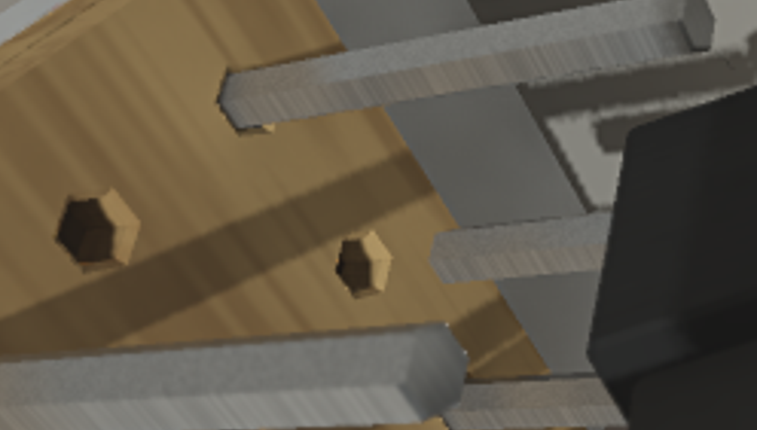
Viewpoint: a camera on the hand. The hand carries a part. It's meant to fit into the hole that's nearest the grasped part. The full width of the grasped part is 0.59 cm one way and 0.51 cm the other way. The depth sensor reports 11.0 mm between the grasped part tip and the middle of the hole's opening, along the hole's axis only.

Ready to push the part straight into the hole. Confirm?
Yes. It's lined up and straight, so push it straight in.
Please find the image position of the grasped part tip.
[446, 256]
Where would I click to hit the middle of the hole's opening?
[364, 264]
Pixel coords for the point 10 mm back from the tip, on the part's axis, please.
[526, 247]
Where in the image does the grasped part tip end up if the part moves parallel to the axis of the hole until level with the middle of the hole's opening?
[363, 264]
